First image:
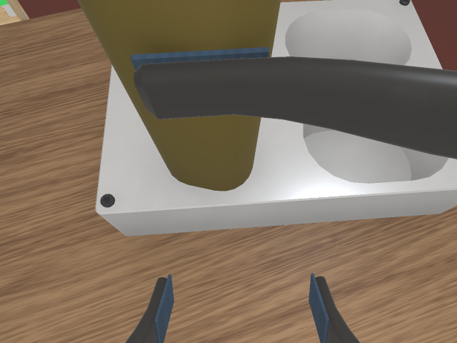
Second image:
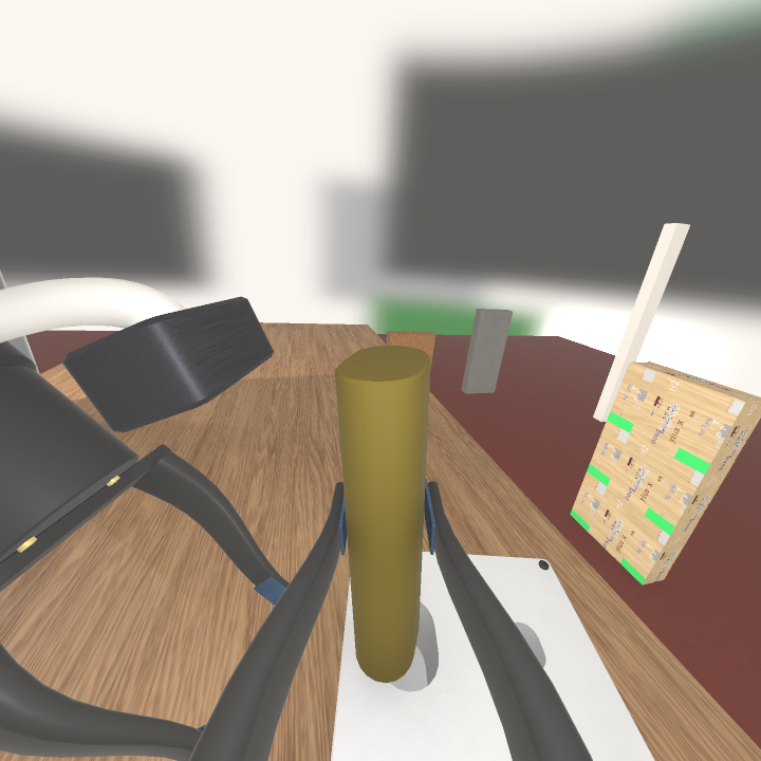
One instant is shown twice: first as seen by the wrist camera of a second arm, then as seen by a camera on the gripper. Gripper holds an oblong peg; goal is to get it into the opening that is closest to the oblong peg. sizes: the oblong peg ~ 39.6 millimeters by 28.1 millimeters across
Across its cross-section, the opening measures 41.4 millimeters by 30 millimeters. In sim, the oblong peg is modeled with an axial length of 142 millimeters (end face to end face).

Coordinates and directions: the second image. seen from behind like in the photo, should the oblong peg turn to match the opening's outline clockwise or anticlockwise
anticlockwise
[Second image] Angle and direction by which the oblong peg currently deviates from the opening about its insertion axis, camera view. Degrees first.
17° clockwise
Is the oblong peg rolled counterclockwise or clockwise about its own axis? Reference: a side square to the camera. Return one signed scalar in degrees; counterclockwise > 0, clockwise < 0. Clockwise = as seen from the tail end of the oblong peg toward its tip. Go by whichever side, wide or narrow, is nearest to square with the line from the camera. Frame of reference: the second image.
-17
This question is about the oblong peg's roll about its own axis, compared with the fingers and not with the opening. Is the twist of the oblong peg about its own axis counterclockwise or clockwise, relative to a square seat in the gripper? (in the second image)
Clockwise
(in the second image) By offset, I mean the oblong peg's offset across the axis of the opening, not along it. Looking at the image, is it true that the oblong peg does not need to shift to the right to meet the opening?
No
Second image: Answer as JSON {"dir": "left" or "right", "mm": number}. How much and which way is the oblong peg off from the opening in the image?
{"dir": "left", "mm": 9.0}
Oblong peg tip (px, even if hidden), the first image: [209, 159]
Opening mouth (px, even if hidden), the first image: [209, 143]
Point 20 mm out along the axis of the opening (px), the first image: [206, 118]
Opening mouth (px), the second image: [406, 637]
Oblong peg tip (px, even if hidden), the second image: [388, 634]
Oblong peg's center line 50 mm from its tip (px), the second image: [387, 561]
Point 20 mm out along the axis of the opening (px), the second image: [410, 611]
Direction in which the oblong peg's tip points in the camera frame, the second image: [0.02, 0.93, 0.37]
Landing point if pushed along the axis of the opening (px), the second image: [388, 635]
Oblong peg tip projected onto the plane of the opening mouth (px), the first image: [209, 160]
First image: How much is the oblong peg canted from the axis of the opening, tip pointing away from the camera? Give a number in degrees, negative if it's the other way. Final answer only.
5
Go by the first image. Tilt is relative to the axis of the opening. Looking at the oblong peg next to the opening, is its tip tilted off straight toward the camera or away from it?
Its tip is tilted off away from the camera.
